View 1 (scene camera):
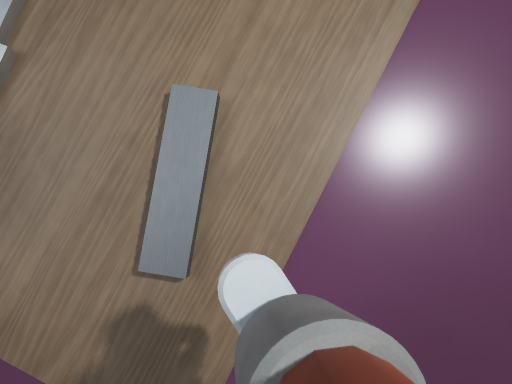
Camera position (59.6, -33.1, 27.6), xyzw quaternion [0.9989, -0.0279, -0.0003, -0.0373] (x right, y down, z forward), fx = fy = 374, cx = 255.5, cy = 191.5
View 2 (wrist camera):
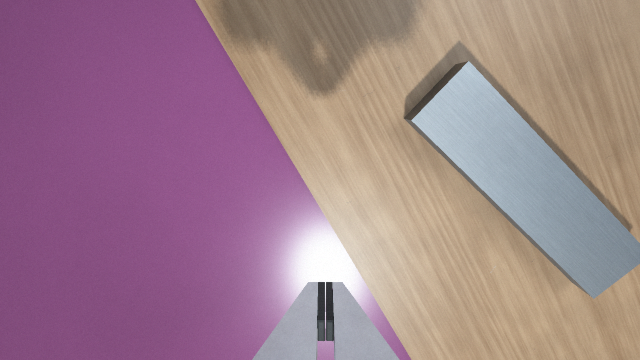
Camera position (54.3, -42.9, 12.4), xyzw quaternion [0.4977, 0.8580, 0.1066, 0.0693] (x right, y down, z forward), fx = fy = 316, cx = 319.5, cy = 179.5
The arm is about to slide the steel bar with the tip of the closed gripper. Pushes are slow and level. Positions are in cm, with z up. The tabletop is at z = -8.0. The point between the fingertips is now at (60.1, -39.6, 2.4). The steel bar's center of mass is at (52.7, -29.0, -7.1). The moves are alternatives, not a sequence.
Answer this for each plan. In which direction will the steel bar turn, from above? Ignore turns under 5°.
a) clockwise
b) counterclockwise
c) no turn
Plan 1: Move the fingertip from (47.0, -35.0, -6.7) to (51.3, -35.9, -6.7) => b
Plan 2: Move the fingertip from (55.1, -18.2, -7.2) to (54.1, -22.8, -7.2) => c
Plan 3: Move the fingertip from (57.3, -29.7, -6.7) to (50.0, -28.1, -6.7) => b
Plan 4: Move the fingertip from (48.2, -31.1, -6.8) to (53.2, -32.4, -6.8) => b
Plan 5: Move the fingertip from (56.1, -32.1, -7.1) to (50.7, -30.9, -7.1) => a
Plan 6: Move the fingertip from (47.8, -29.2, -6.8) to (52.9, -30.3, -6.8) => b
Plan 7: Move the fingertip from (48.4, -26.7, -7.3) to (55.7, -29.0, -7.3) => a
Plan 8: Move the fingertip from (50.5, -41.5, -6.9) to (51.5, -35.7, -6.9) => c
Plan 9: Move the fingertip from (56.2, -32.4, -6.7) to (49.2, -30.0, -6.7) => a
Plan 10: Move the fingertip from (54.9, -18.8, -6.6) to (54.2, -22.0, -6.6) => c
